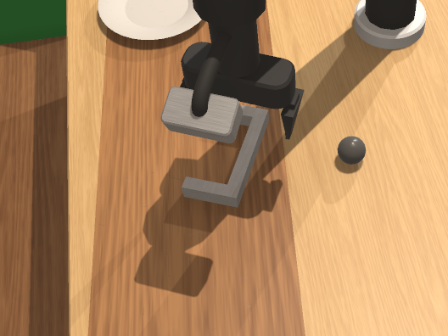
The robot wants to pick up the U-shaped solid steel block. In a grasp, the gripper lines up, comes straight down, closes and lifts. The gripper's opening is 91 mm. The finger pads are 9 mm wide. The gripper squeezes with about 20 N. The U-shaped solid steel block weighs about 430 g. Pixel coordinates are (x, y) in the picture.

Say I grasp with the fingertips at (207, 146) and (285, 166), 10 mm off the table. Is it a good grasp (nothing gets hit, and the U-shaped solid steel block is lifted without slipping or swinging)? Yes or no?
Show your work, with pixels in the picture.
Way in: clear.
The fingers overlap it by 8 mm from their tips.
Width at the pads: 14 mm
Once gripped, the pads press on it head-on.
Weight: about 430 g
Center of mass: (236, 153), 12 mm horizontally from the middle of where it's gripped
The pads can hold that.
Answer: Yes
